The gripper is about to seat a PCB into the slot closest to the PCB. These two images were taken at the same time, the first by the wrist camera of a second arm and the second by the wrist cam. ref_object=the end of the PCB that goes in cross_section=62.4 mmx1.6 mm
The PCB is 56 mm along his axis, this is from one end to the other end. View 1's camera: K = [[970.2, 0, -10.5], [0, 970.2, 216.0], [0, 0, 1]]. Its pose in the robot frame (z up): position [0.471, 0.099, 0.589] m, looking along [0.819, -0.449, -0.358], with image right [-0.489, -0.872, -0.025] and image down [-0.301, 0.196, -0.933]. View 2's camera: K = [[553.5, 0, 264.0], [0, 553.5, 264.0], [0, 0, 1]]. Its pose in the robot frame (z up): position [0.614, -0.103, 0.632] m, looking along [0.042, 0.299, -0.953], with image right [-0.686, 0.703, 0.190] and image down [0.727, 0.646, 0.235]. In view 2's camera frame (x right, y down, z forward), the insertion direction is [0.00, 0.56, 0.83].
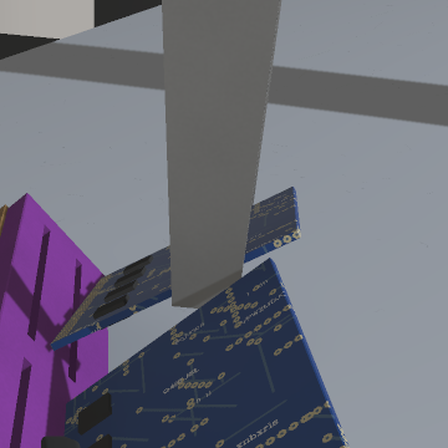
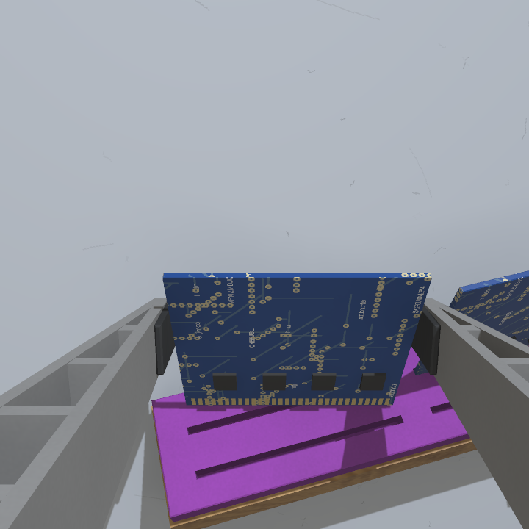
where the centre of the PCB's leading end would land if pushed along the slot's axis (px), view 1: (75, 313)
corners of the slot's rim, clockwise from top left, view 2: (188, 427), (383, 376), (386, 383), (189, 434)
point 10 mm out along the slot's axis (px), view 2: (290, 392)
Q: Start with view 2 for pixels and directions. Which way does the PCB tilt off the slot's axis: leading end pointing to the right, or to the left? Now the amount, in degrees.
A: 1° right
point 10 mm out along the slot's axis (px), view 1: (107, 289)
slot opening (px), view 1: (75, 313)
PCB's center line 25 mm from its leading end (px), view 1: (172, 266)
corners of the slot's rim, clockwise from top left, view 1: (76, 258), (81, 264), (75, 383), (68, 375)
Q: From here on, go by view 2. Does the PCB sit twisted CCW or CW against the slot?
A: It sits twisted 15° CW.
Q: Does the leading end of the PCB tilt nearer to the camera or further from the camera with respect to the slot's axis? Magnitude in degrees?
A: 11° nearer
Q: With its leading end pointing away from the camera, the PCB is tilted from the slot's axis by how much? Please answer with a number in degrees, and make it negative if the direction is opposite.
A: -11
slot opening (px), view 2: (289, 404)
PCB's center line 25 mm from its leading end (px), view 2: (292, 354)
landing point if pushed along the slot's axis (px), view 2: (289, 404)
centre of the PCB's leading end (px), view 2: (289, 403)
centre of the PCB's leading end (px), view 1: (79, 310)
